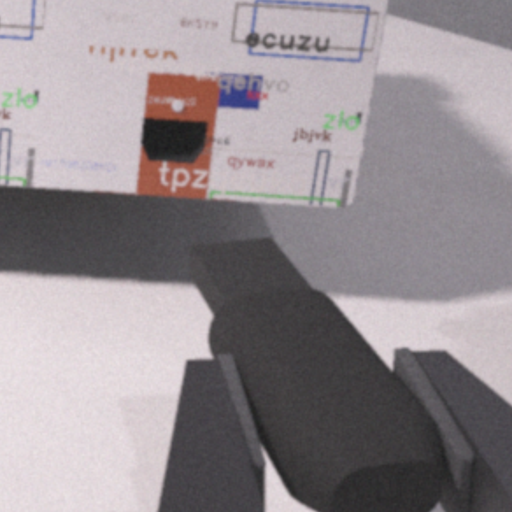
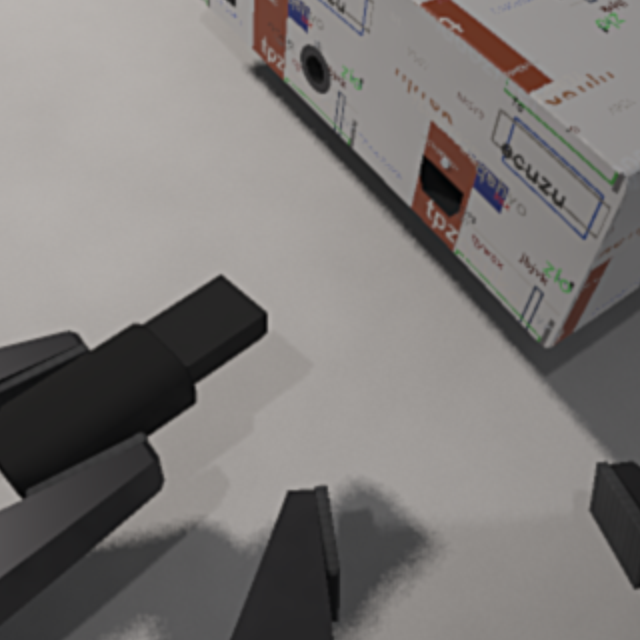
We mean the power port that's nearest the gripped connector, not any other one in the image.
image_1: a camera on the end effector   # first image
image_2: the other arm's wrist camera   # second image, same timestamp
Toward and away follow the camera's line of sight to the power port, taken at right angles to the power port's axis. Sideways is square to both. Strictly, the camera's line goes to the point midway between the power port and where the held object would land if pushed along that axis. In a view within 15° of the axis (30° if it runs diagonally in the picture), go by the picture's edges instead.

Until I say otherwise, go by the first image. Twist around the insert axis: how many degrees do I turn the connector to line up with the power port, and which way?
7°, clockwise
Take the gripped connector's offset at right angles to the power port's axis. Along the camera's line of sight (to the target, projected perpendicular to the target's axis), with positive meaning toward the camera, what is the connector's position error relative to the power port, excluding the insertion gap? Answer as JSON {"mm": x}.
{"mm": -3}
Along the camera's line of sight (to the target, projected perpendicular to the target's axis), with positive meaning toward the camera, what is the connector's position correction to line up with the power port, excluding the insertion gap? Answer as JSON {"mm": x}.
{"mm": 3}
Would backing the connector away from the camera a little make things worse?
Yes
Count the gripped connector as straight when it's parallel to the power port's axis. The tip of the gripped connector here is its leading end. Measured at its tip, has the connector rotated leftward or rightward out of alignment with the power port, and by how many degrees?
Leftward, 8°
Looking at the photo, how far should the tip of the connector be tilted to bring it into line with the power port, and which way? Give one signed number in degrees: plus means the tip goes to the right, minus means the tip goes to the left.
8°
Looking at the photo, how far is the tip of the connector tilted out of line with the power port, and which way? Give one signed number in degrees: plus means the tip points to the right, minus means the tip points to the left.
-8°
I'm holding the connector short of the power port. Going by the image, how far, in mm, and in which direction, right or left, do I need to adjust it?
2 mm, left
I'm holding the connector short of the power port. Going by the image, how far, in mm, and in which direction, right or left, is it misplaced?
2 mm, right
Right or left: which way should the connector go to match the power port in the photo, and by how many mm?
Left, 2 mm
